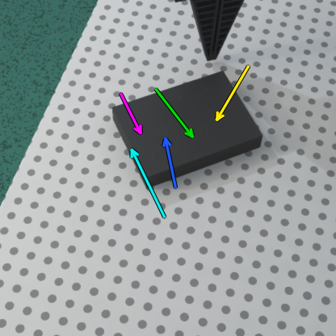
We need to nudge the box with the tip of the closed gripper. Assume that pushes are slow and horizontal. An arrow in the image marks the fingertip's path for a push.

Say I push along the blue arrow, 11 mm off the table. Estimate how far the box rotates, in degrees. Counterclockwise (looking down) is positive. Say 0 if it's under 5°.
-21
